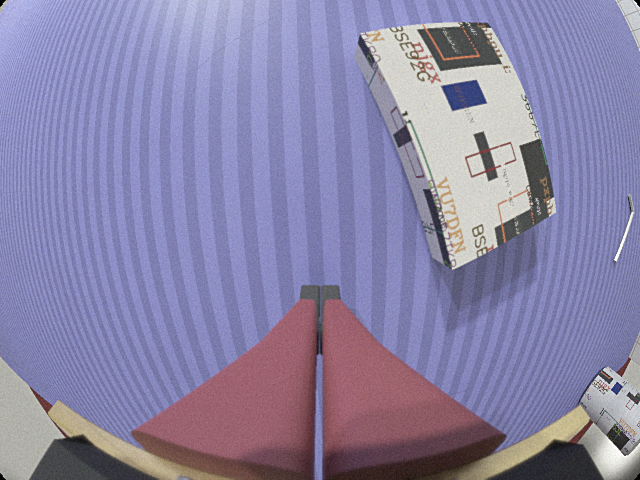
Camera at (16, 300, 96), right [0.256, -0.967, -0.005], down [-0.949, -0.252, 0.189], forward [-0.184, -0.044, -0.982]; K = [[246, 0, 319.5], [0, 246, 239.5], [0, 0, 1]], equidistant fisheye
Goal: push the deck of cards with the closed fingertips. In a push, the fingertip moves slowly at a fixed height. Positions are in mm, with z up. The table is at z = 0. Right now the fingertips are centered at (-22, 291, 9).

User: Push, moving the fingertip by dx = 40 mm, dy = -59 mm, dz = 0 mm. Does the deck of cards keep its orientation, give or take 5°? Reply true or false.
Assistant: false

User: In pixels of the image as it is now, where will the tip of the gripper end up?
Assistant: (479, 237)
